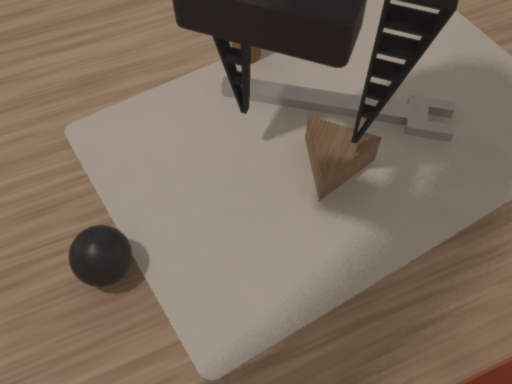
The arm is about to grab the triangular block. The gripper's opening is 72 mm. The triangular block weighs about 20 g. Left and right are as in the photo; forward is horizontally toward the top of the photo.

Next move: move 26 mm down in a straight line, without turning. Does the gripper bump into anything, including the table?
Yes
